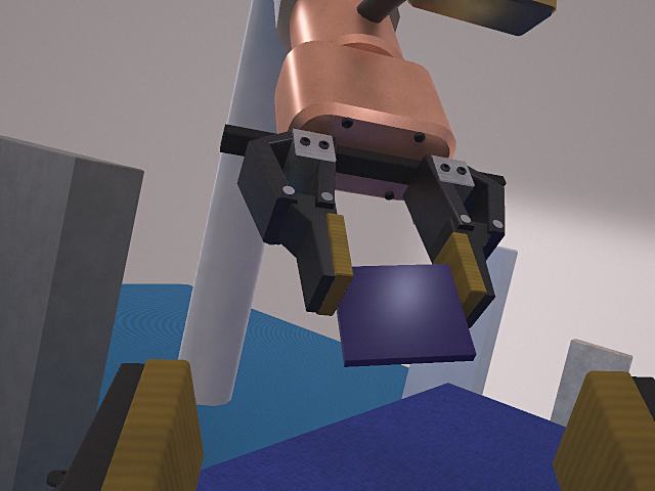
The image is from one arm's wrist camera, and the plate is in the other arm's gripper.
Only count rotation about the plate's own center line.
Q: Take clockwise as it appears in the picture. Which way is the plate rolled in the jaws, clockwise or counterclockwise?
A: counterclockwise

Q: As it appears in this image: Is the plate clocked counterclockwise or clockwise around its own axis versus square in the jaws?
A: counterclockwise

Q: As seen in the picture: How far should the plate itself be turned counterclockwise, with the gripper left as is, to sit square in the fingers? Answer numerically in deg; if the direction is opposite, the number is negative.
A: -13
